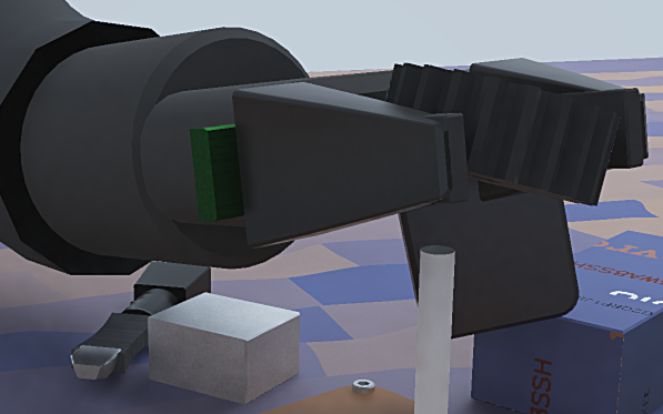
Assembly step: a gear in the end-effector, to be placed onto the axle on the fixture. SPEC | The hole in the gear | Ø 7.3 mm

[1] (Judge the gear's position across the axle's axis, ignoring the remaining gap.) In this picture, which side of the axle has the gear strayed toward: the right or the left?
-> It has strayed toward the right.
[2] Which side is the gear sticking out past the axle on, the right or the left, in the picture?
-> right
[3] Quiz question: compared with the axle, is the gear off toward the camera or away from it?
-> Toward it
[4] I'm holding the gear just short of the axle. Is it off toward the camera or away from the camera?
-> It's off toward the camera.
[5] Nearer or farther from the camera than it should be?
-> nearer
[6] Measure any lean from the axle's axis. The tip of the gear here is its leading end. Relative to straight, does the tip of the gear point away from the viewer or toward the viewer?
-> toward
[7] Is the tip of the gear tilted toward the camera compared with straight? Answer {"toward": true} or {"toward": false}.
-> {"toward": true}
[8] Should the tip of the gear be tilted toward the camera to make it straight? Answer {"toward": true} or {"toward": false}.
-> {"toward": false}
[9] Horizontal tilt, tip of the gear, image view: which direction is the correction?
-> Right
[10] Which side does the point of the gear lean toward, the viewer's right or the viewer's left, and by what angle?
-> The viewer's left, 11.7°
